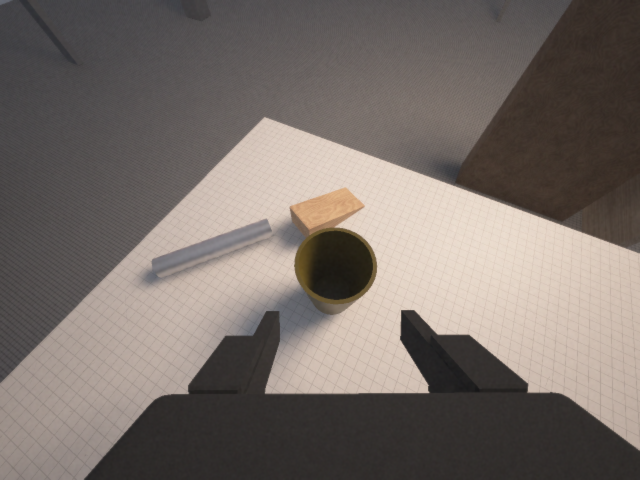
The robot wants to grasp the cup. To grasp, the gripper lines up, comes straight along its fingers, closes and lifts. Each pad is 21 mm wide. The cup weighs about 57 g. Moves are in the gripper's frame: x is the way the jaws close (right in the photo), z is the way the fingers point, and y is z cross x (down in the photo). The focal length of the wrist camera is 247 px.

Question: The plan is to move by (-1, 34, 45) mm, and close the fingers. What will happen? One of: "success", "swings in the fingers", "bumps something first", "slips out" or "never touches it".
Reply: never touches it

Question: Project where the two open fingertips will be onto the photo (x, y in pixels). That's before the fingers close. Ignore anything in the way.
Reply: (287, 338) and (380, 337)

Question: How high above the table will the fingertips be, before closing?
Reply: 55 mm
